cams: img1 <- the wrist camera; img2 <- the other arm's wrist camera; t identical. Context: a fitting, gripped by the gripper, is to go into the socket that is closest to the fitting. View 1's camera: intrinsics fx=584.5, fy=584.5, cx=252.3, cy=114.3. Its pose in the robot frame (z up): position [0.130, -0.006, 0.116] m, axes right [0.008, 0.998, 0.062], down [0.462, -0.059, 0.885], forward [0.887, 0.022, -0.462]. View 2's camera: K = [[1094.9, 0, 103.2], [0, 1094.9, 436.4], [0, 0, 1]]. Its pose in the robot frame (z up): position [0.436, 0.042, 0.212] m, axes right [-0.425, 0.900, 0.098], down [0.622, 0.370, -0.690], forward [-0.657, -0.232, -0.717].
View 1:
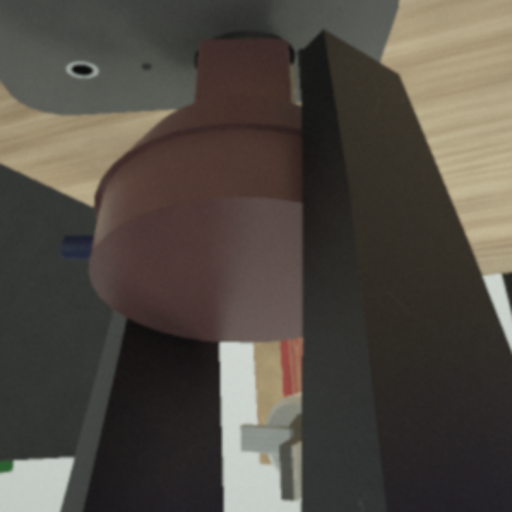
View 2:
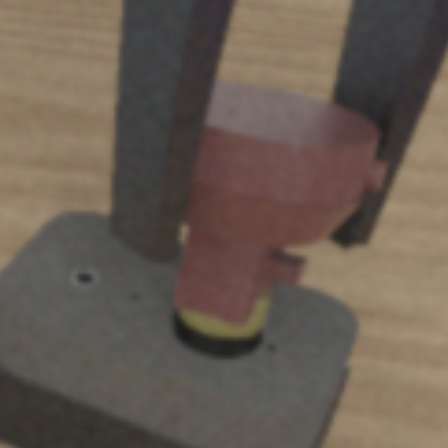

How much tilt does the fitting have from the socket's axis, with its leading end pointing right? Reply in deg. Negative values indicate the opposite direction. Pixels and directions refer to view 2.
0

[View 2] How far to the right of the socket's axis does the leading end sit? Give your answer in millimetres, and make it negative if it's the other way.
0.0

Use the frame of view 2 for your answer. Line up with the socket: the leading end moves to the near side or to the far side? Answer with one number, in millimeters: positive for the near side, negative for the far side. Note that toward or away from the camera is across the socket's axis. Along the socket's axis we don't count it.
-0.1

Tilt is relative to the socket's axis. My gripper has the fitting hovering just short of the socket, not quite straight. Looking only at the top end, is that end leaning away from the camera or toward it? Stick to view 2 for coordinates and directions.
Away from the camera.

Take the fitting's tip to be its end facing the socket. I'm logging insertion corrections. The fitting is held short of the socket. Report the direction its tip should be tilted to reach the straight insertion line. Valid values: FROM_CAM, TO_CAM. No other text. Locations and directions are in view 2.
FROM_CAM
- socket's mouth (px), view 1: [244, 60]
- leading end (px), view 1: [245, 71]
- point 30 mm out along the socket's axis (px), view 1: [253, 190]
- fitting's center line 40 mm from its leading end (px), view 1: [243, 232]
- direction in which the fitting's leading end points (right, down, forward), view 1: [0.00, -0.74, 0.68]
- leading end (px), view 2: [219, 319]
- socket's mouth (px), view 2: [217, 328]
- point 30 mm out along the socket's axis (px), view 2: [241, 223]
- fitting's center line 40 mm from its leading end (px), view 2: [257, 153]
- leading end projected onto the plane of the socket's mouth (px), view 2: [217, 328]
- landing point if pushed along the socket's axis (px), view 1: [245, 60]
